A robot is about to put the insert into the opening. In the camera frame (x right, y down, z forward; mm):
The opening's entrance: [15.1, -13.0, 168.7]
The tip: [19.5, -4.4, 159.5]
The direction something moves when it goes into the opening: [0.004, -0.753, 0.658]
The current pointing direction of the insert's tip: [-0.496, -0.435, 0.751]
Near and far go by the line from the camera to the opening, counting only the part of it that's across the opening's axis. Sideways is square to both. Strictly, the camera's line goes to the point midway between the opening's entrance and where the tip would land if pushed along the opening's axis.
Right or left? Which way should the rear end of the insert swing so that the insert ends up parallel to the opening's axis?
Left

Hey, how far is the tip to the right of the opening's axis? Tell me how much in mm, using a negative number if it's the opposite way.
4.5

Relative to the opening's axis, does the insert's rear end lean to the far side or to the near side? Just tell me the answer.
Near side
